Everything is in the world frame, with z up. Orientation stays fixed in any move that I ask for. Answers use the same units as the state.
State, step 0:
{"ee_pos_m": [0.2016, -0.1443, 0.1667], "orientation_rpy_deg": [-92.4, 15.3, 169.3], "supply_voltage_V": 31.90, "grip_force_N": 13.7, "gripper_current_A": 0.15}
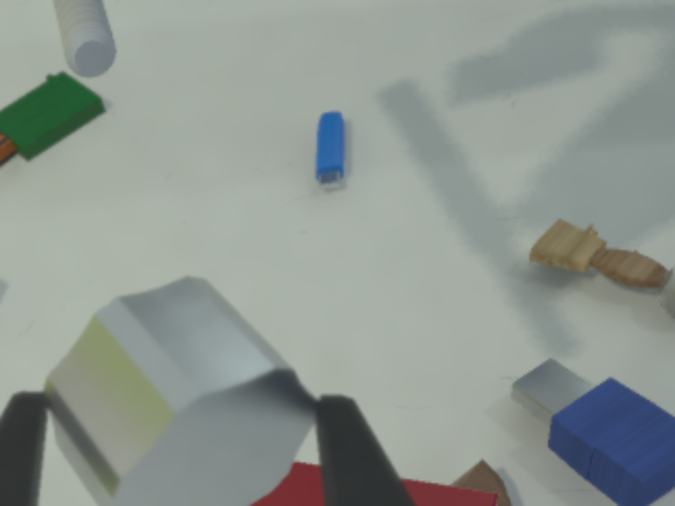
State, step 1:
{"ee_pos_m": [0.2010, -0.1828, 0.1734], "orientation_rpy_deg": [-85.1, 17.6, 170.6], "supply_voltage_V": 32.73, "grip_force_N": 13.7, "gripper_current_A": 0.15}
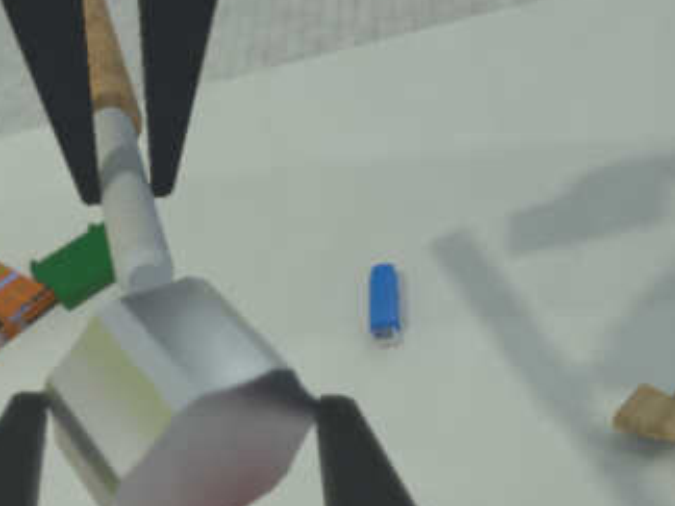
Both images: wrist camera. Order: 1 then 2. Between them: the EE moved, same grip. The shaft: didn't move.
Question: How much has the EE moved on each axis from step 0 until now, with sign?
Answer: [-0.0006, -0.0385, 0.0067]
